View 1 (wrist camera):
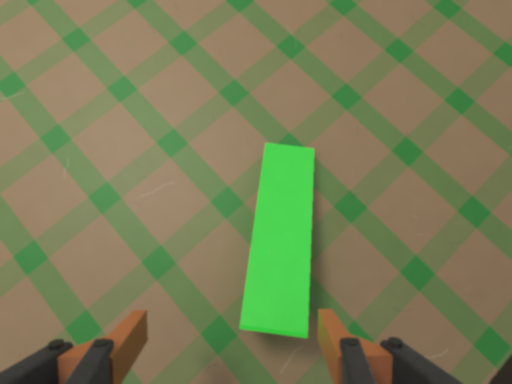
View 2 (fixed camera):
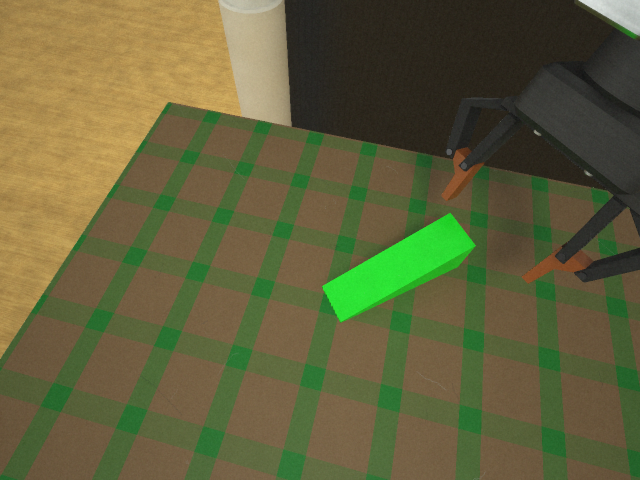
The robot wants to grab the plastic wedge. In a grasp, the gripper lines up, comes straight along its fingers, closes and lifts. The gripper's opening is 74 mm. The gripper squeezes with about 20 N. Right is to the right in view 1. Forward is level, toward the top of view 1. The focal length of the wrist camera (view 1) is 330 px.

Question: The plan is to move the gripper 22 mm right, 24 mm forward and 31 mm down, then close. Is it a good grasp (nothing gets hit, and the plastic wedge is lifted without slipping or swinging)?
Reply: No

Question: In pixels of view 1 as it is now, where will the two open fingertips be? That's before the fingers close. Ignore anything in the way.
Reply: (209, 269) and (345, 269)
